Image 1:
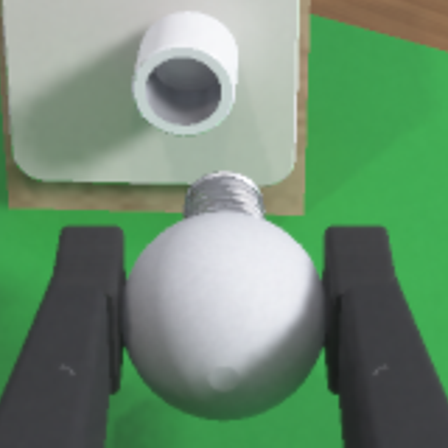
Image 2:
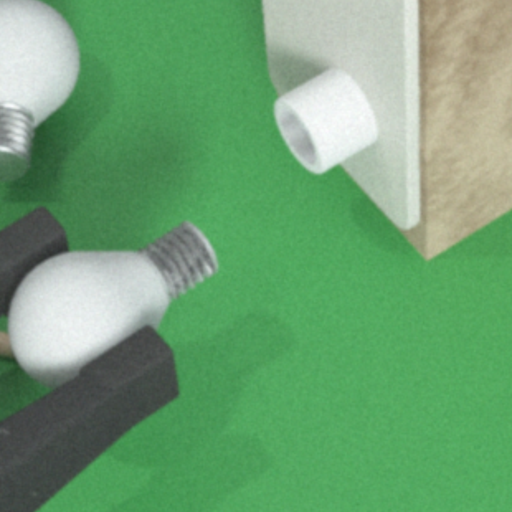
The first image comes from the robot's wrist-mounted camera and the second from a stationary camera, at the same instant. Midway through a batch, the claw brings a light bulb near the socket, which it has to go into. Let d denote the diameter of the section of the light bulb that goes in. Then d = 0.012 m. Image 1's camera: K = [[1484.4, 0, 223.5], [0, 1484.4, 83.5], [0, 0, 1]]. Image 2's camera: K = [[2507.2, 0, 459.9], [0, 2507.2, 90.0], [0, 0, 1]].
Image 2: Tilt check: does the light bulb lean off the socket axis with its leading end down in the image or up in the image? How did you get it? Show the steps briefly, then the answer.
Leading end at (201, 246)
30 mm back along its center line: (69, 330)
If it were straight, that would be at (65, 325)
The difference has a component of 6.2 px down in the image
At about 5.41 px/mm, that's 6.2 / 5.41 = 1.1 mm
Its back end leans asin(1.1 / 30) = 2° that way, so its leading end points up in the image
=> up
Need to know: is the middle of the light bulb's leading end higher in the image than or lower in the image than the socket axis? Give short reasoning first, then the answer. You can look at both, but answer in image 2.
Leading end at (201, 246), socket at (297, 136)
Gap along the axis ≈ 27.9 mm
Pushed straight in, it lands at (321, 175)
Its miss has a component of 45.4 px down in the image
Scale that way ≈ 5.16 px/mm
Offset = 45.4 / 5.16 = 8.8 mm
=> lower
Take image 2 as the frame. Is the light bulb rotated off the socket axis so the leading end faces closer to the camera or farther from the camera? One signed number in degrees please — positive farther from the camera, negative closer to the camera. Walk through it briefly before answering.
Leading end at (201, 246)
30 mm back along its center line: (69, 330)
If it were straight, that would be at (65, 325)
The difference has a component of 0.9 px closer to the camera
At about 1.14 px/mm, that's 0.9 / 1.14 = 0.8 mm
Its back end leans asin(0.8 / 30) = 2° that way, so its leading end points farther from the camera
=> 2
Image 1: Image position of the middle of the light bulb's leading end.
(224, 204)
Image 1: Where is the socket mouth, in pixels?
(183, 91)
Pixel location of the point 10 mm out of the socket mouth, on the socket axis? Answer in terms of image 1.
(178, 120)
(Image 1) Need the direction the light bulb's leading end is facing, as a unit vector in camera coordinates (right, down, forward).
[0.00, -0.45, 0.90]
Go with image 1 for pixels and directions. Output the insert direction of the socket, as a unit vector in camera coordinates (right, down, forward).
[0.05, -0.45, 0.89]
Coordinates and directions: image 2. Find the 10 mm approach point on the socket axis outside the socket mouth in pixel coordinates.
(255, 161)
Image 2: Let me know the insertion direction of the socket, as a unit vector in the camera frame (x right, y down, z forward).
[0.80, -0.47, 0.38]
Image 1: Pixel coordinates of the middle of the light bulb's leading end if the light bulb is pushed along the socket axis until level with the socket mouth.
(231, 115)
